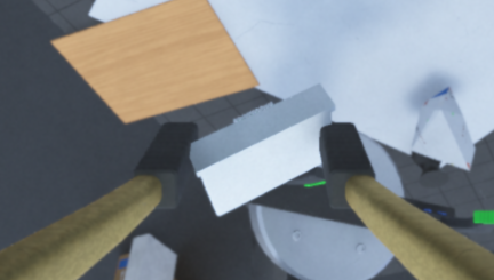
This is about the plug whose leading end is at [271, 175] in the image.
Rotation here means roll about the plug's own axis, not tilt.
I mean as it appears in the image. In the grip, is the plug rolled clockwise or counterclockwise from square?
Counterclockwise
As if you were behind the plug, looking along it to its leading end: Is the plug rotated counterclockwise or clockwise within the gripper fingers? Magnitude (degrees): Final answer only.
Counterclockwise, 27°
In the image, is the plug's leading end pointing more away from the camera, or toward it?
Away
